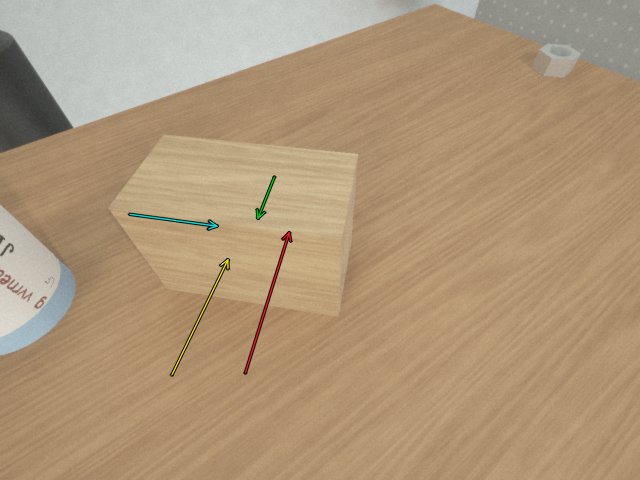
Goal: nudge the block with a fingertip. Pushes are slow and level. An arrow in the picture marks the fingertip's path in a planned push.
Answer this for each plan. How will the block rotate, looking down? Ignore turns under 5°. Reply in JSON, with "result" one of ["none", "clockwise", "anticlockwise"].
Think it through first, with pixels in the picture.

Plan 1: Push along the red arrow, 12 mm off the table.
Center of mass: (253, 227)
Path: (245, 373) to (289, 232)
Looking along the push, its line passes 13 mm right of the center of mass.
Pushing on the right turns it counterclockwise.
Answer: {"result": "anticlockwise"}
